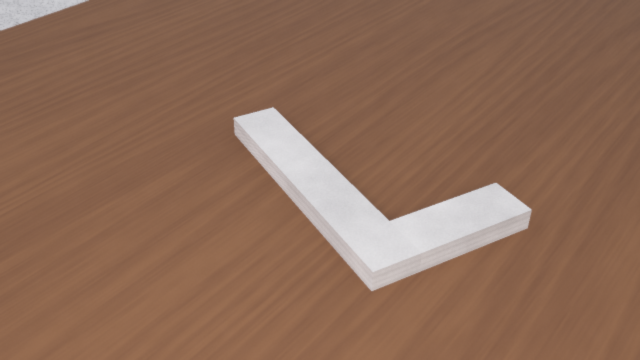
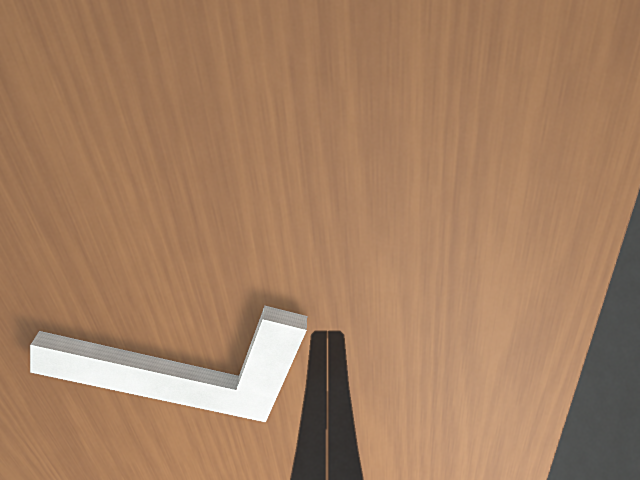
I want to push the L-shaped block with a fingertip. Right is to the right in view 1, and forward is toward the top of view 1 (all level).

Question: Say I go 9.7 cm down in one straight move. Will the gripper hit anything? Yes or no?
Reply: No
